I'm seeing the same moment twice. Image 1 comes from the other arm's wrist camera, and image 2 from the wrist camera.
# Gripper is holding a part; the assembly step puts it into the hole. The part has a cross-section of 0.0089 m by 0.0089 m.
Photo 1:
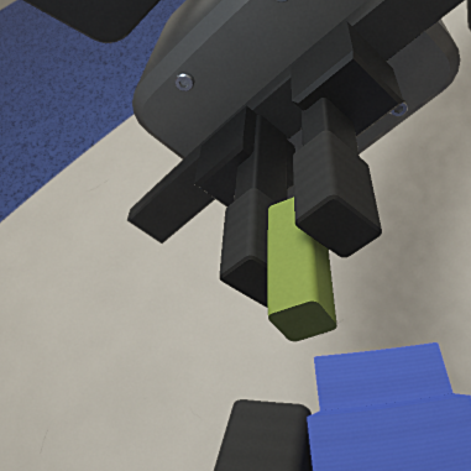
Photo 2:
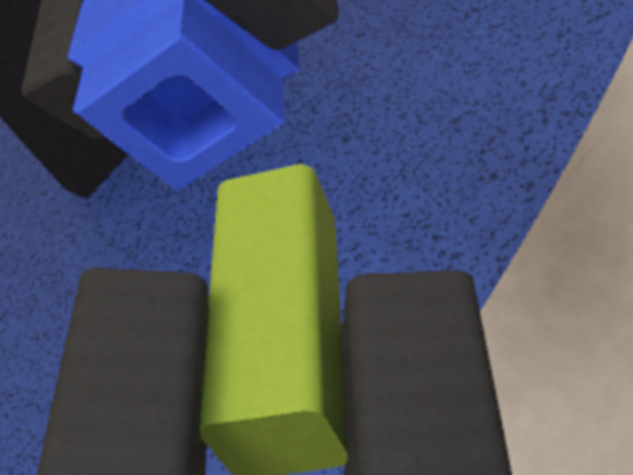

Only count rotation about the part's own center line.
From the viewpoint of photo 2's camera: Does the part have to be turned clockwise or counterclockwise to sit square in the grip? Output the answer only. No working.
clockwise
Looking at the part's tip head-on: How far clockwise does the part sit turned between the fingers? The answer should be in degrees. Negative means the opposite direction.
+18
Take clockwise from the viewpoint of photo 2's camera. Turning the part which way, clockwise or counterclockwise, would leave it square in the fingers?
clockwise
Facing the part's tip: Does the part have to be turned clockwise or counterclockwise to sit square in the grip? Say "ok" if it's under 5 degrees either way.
counterclockwise
